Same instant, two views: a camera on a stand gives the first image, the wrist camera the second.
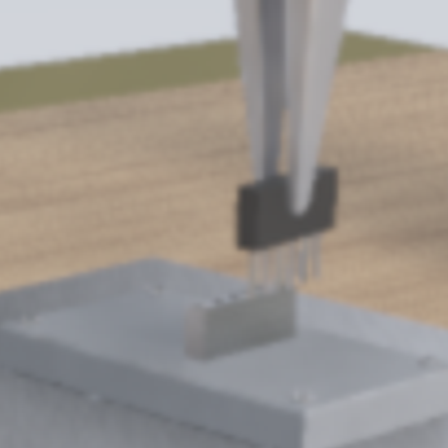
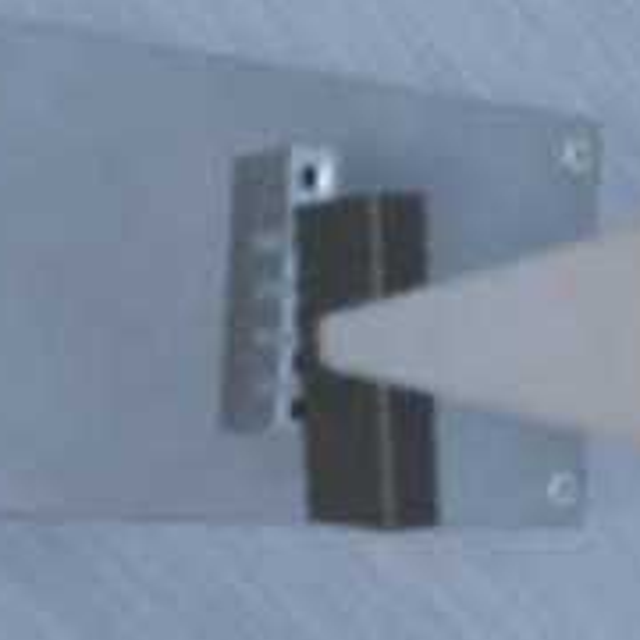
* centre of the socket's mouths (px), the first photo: [242, 294]
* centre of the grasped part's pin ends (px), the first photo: [283, 288]
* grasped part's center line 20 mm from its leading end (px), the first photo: [287, 201]
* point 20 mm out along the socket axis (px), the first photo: [245, 207]
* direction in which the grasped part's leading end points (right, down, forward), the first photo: [-0.02, 0.91, 0.42]
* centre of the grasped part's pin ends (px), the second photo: [264, 361]
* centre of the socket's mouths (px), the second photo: [306, 293]
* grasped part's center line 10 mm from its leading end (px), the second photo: [316, 361]
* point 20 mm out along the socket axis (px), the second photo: [418, 285]
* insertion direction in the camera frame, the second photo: [-0.48, 0.00, 0.88]
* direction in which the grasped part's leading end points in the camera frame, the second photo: [-0.48, 0.00, 0.88]
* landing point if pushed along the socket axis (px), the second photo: [258, 361]
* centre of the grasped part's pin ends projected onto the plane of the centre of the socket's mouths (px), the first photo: [283, 293]
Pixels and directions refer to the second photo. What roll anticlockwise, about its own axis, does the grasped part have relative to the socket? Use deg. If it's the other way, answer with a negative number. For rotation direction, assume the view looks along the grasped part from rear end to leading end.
7
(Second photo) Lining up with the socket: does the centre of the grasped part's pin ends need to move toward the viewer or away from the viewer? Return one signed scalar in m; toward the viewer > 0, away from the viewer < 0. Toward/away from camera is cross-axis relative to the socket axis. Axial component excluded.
-0.0065
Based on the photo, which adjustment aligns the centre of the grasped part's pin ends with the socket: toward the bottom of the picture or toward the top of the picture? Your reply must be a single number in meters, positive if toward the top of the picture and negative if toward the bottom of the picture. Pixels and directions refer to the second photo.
0.0072
